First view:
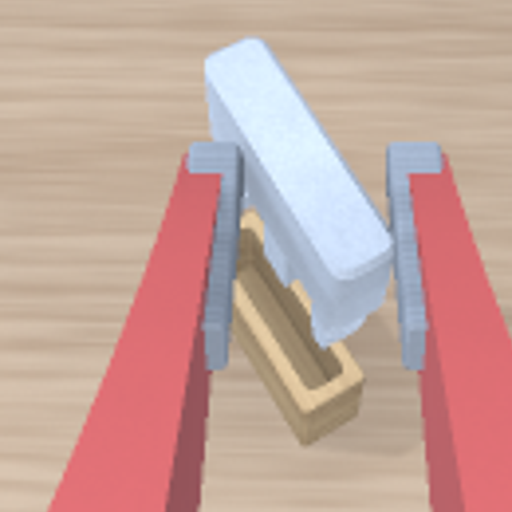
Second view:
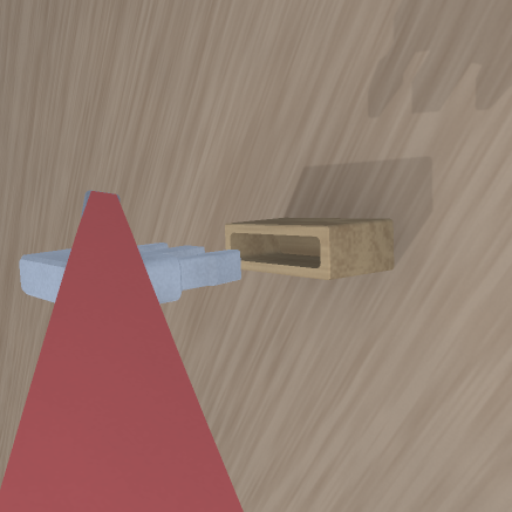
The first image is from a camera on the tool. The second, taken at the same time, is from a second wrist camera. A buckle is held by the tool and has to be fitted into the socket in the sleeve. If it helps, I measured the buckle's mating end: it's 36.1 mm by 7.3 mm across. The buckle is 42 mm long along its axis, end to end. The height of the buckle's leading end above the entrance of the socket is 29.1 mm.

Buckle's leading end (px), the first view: (292, 260)
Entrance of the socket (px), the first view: (278, 305)
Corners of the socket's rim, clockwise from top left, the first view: (214, 243), (250, 224), (346, 371), (309, 393)
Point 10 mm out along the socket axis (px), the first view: (277, 284)
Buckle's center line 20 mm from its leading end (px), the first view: (294, 213)
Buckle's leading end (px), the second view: (197, 259)
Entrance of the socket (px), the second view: (271, 249)
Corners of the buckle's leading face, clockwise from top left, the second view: (160, 242), (240, 250), (241, 279), (161, 267)
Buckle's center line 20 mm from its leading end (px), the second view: (133, 270)
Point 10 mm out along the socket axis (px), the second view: (243, 252)
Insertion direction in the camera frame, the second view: [0.90, -0.10, 0.43]
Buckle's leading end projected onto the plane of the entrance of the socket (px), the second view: (283, 248)
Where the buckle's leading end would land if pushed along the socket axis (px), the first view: (292, 324)

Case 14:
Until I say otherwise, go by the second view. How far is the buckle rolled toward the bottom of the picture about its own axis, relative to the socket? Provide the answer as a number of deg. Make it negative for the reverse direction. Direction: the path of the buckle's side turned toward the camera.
+1

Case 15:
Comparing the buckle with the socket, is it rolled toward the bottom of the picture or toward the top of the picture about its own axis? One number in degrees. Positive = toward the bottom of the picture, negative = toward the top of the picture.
+1

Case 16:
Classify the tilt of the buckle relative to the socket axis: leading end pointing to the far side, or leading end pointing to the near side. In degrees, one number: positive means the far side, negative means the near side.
+4

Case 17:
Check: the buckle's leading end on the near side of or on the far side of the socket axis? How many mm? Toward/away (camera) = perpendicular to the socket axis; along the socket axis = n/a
4.9 mm to the near side

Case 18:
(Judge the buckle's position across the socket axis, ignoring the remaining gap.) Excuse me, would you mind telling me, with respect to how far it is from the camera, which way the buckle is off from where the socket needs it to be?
Too near the camera

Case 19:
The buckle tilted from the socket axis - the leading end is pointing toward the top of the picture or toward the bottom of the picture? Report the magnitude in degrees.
2° up

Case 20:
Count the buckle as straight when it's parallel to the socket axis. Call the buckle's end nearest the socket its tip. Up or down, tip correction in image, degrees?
Down 2°

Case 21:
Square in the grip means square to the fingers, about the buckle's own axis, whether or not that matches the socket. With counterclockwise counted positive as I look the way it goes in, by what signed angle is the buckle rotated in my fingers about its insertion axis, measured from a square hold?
30°

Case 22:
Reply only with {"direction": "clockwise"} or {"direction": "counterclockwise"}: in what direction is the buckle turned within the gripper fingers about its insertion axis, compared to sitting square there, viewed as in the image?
{"direction": "counterclockwise"}

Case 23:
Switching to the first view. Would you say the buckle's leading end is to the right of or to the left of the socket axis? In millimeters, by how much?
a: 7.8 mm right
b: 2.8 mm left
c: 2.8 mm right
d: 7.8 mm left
c
